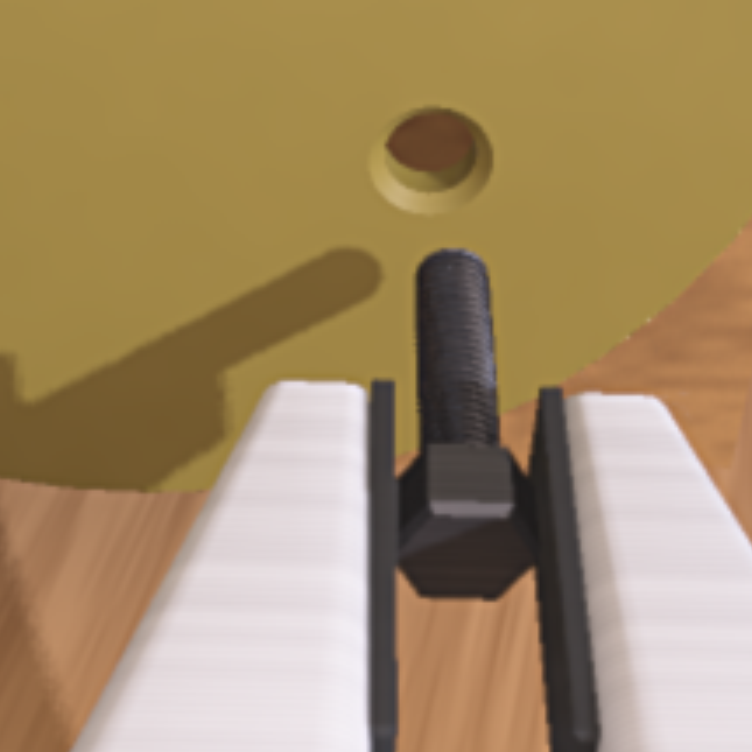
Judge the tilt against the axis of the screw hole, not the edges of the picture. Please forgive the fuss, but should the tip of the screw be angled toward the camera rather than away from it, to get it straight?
No
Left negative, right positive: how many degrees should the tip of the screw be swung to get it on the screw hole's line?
-1.7°
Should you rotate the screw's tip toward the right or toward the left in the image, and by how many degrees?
Toward the left, 1.7°
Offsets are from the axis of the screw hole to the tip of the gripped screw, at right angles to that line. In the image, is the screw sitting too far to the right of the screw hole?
Yes
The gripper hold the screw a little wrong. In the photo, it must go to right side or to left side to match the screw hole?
Left side
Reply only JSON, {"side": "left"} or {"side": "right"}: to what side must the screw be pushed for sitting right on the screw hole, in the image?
{"side": "left"}
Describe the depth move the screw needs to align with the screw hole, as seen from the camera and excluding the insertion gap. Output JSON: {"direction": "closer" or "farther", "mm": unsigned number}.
{"direction": "closer", "mm": 6}
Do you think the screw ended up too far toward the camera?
No
